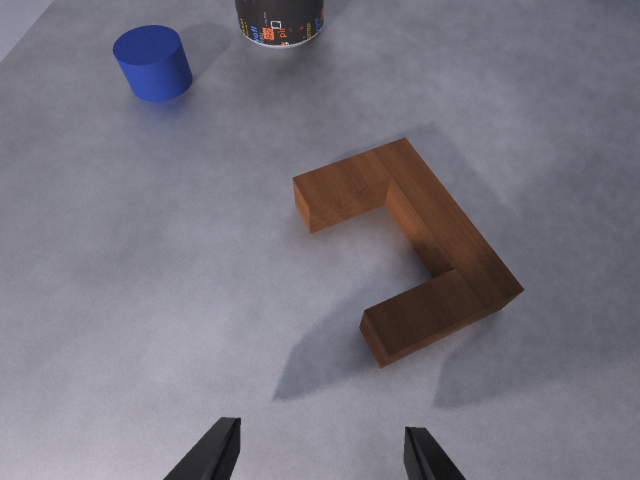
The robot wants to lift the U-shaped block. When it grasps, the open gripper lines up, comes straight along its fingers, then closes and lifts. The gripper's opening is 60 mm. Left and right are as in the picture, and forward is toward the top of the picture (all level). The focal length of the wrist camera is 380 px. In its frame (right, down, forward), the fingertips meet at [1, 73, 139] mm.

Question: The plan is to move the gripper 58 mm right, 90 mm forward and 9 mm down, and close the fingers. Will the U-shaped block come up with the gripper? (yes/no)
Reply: yes

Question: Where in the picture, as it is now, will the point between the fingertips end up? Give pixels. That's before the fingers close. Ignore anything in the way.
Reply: [436, 238]
